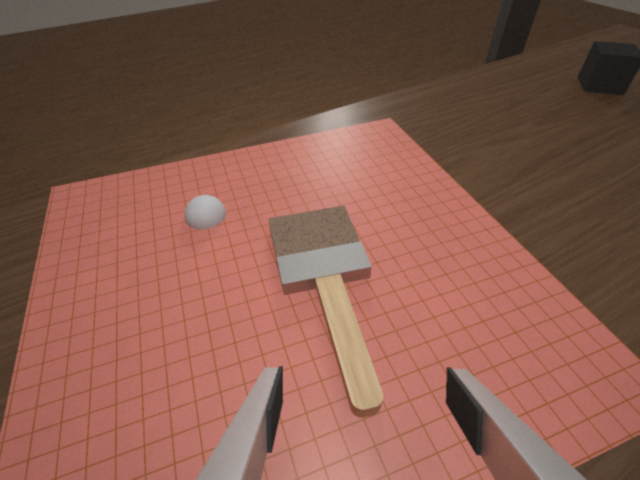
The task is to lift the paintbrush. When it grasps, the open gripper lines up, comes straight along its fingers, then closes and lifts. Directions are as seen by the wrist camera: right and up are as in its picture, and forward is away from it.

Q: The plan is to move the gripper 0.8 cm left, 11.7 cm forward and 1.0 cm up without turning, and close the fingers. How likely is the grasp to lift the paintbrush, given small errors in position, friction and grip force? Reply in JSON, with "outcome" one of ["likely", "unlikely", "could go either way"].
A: {"outcome": "could go either way"}

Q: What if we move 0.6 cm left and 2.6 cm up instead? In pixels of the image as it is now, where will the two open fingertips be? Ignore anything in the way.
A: (266, 308) and (429, 308)

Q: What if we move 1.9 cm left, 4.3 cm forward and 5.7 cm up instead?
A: (251, 223) and (372, 222)
